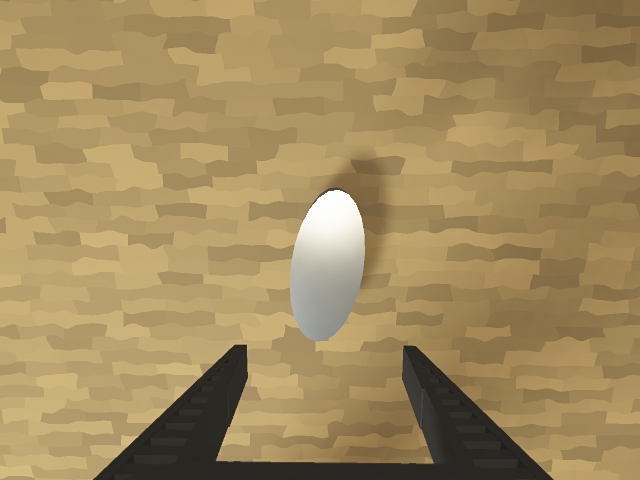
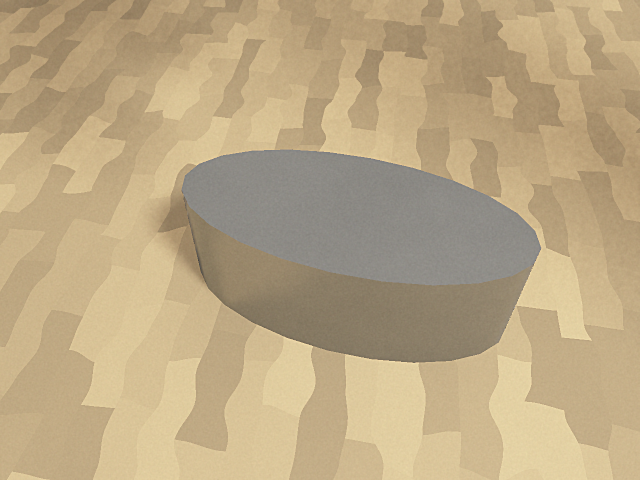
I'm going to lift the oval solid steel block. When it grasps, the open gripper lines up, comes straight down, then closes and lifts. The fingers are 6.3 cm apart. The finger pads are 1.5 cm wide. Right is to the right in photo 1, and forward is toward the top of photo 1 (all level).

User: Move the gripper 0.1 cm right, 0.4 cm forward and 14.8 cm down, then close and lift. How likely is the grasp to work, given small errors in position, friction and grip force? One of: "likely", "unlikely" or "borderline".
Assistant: borderline
